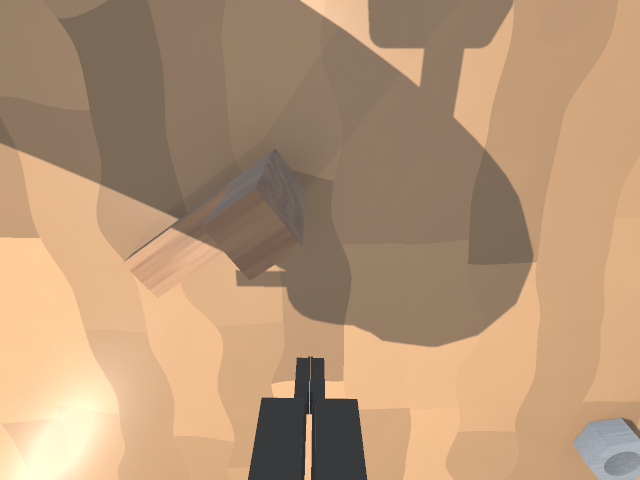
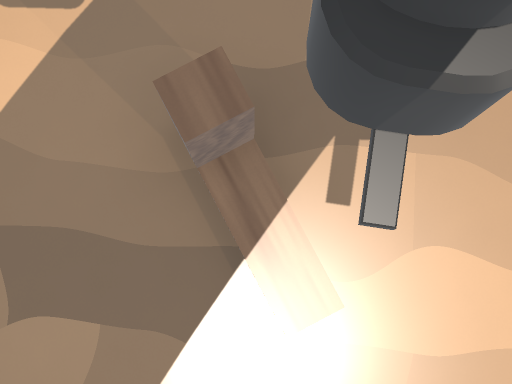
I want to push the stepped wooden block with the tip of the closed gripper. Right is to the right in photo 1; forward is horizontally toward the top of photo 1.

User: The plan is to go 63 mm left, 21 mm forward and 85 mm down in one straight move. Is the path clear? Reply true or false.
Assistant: false
